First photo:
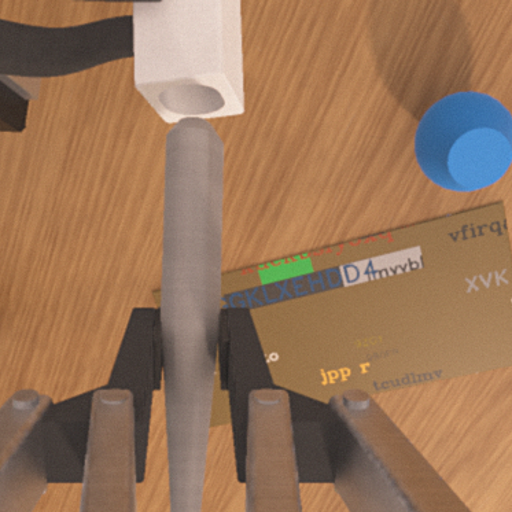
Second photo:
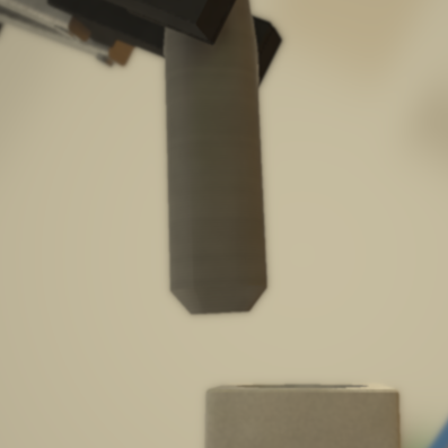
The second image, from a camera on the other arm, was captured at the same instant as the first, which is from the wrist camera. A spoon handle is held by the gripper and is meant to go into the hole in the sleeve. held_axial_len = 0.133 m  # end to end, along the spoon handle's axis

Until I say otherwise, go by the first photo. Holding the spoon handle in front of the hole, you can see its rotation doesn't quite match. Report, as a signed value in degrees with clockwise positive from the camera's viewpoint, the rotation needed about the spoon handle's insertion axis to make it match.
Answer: +10 degrees
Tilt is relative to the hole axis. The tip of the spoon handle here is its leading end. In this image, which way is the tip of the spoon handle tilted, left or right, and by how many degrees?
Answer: Right, 3 degrees
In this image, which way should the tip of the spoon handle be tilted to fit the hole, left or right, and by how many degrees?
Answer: Left, 3 degrees
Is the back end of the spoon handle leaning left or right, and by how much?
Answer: Left, 3°
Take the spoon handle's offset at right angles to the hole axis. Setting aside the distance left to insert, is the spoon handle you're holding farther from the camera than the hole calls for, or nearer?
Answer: Nearer
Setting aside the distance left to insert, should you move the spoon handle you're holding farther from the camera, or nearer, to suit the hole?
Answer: Farther
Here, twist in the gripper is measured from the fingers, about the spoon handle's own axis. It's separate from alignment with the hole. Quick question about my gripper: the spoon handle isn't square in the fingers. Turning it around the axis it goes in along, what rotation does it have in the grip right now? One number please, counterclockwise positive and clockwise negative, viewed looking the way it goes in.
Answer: 26°
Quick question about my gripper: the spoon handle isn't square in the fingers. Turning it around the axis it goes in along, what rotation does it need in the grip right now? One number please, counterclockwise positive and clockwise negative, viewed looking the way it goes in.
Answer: -26°
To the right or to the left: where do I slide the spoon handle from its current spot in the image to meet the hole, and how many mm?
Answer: To the left, 0.7 mm
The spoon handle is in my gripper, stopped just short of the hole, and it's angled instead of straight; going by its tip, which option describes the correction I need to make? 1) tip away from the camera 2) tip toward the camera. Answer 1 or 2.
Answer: 2
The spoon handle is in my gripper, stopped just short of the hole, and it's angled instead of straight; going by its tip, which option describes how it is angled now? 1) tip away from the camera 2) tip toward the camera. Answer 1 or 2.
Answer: 1
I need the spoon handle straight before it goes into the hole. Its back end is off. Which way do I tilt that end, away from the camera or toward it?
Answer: Away from the camera.
